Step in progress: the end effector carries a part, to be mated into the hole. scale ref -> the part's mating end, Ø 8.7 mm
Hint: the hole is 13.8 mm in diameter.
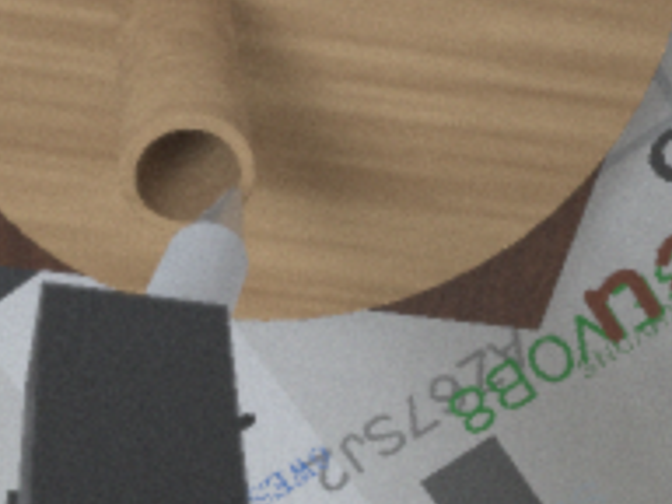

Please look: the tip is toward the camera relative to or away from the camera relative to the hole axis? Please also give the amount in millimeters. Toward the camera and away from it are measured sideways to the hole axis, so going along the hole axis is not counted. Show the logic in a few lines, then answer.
Tip at x=235, y=192, hole at x=187, y=176
Gap along the axis ≈ 0.4 mm
Pushed straight in, it lands at x=234, y=191
Its miss has a component of 20.5 px away from the camera
Scale that way ≈ 6.74 px/mm
Offset = 20.5 / 6.74 = 3.0 mm
Final answer: away, 3.0 mm

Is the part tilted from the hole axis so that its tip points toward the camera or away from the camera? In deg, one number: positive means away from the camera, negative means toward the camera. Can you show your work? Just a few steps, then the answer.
Tip at x=235, y=192
30 mm back along its center line: x=200, y=276
If it were straight, that would be at x=252, y=326
The difference has a component of 49.4 px toward the camera
At about 7.29 px/mm, that's 49.4 / 7.29 = 6.8 mm
Its tail end leans asin(6.8 / 30) = 13° that way, so its tip points away from the camera
Final answer: 13

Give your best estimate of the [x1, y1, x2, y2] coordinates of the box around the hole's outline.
[134, 128, 240, 222]

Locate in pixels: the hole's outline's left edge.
x=134, y=182

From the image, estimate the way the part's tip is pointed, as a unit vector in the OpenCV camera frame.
[0.20, -0.42, 0.88]

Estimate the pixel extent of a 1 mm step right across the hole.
7.8

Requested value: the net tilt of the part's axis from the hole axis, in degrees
17°
